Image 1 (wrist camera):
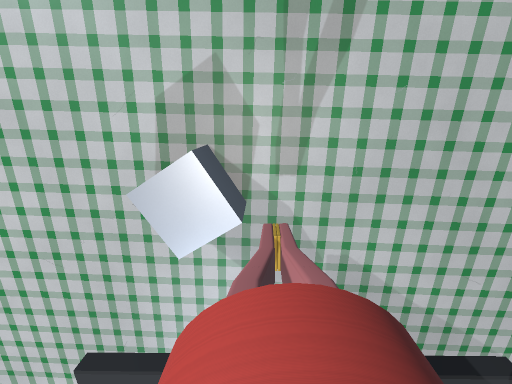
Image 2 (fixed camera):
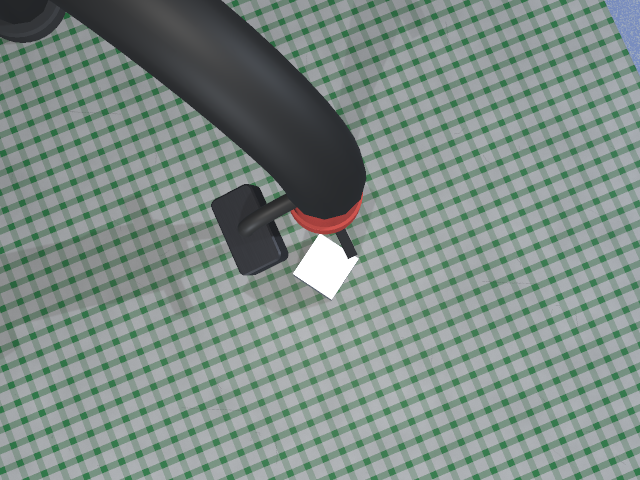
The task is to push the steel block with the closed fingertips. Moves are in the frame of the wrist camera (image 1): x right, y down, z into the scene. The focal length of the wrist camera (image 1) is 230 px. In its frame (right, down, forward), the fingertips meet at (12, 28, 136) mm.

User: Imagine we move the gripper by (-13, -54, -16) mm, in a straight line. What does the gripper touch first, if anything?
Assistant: Nothing
